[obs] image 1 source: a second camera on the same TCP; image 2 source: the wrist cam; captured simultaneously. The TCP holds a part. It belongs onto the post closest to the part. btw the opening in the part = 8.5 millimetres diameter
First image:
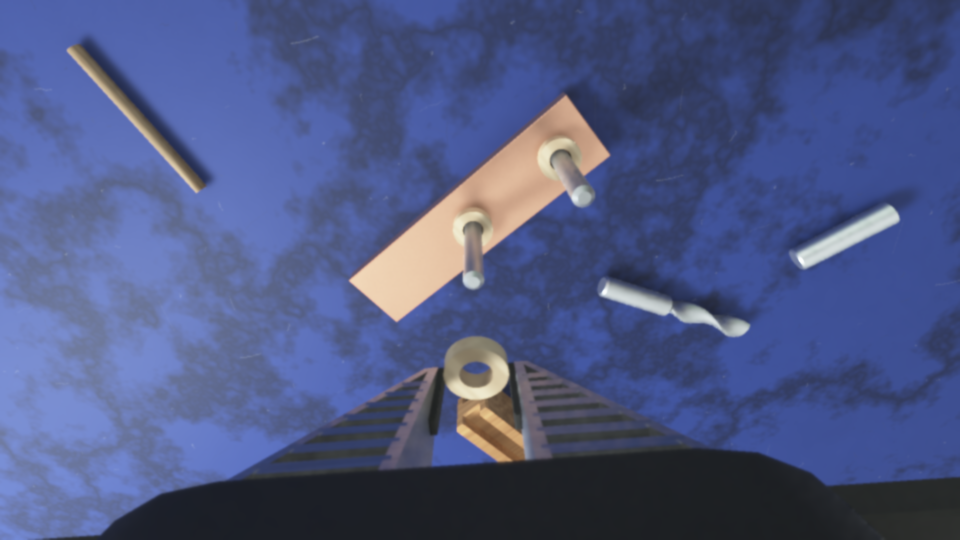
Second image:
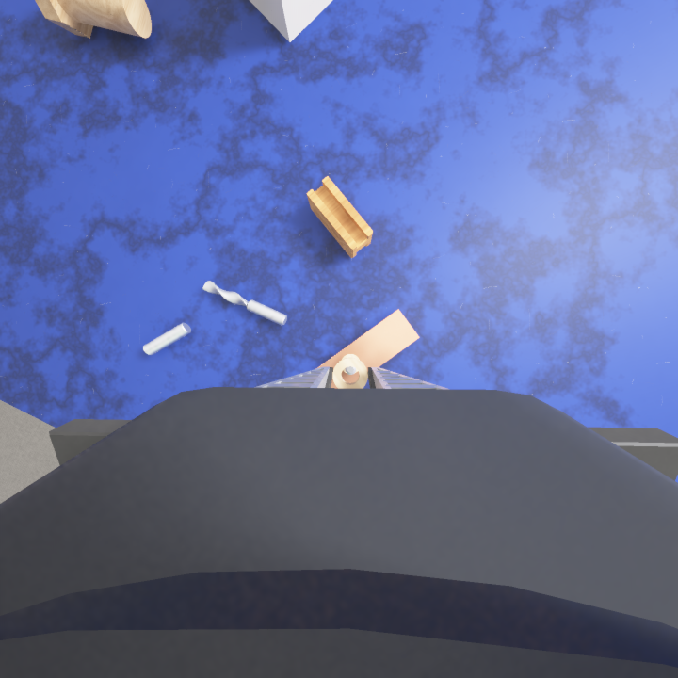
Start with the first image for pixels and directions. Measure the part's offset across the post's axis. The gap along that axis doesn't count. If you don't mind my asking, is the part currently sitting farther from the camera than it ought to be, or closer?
farther

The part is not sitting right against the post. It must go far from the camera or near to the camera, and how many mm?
Near to the camera, by 1.7 mm.
